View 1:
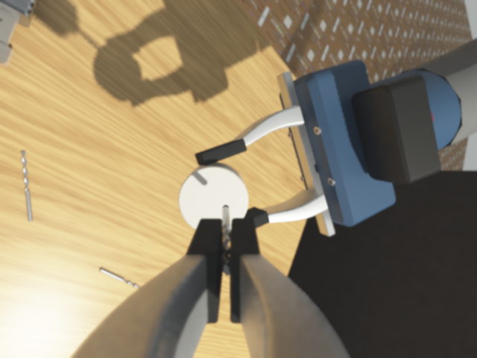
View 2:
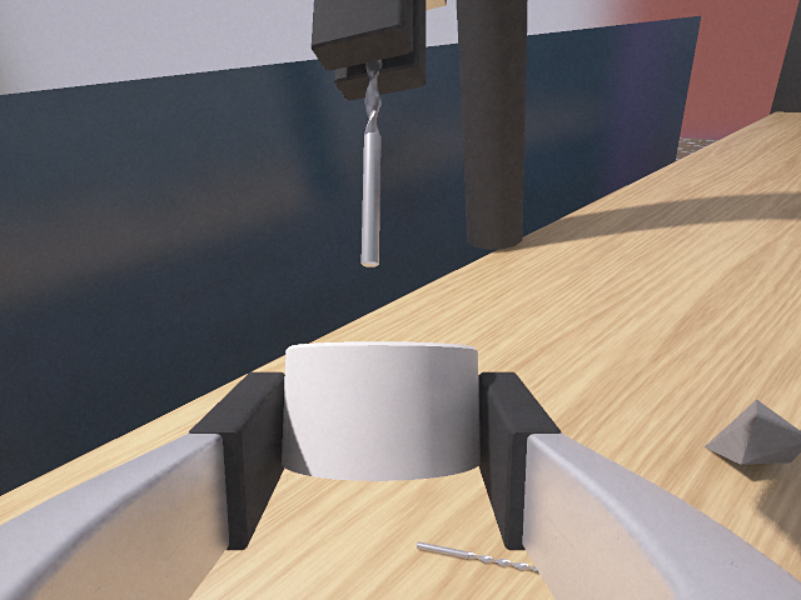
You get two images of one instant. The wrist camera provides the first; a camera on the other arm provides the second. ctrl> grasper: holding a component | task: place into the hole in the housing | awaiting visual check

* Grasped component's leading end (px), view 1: (225, 209)
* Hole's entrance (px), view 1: (225, 208)
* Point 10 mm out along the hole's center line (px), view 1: (225, 213)
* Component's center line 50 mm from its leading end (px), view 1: (226, 252)
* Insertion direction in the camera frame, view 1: [-0.05, -0.17, 0.98]
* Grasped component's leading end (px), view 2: (370, 265)
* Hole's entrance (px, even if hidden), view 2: (351, 346)
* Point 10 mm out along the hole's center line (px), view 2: (352, 296)
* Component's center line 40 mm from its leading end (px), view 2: (373, 82)
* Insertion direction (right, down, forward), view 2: [0.00, 0.99, -0.16]
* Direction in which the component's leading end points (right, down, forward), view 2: [-0.01, 0.99, -0.16]
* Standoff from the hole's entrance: 0.016 m
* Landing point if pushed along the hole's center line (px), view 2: (369, 346)
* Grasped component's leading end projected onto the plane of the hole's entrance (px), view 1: (225, 201)
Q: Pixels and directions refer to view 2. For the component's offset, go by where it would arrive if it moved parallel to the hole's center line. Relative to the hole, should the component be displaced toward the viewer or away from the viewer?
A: Away from the viewer
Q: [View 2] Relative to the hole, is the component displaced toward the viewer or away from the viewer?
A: Toward the viewer
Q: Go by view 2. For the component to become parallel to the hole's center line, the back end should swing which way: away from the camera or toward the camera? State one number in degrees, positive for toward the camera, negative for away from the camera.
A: 0
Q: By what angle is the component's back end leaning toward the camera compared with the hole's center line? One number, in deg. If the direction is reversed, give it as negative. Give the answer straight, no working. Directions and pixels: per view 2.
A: 0
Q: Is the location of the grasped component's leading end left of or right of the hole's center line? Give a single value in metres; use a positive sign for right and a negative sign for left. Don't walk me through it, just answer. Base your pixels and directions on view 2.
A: 0.003
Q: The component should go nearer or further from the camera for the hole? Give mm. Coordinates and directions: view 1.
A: Further, 4 mm.
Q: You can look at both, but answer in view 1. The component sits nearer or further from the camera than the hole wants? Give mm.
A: Nearer, 4 mm.
